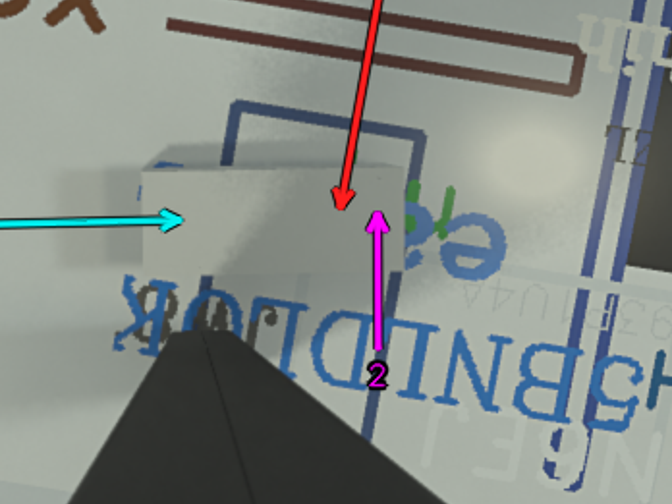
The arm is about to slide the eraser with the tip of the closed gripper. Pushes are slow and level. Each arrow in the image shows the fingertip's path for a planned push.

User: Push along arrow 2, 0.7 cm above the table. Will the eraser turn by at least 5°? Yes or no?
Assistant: Yes
